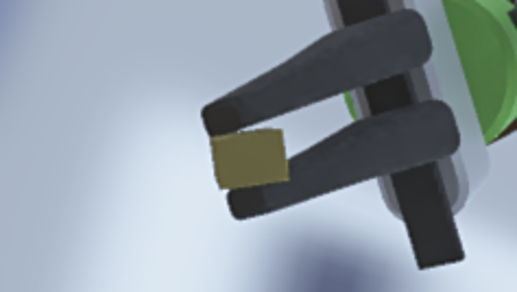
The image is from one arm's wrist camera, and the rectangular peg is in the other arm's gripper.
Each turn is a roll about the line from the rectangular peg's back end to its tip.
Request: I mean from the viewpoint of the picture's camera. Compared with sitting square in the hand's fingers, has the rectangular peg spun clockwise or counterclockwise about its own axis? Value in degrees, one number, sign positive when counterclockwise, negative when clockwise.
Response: -9
